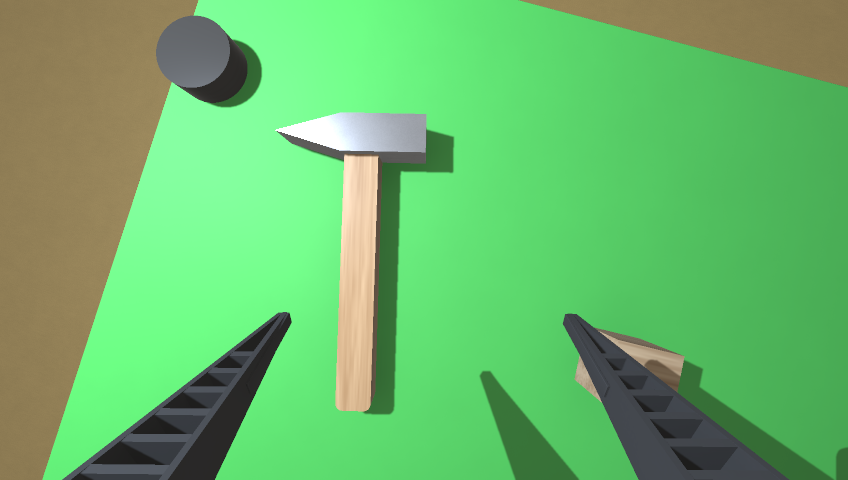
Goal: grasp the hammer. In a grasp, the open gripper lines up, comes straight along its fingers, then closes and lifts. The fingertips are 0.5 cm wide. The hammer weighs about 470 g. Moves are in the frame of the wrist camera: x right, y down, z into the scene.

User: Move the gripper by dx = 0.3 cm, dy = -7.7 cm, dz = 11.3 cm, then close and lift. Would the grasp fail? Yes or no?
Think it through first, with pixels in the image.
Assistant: Open fingertips: (359, 173) and (499, 174)
Their height above the table: 0.6 cm
Way in: a finger hits the hammer at (351, 183).
Answer: Yes
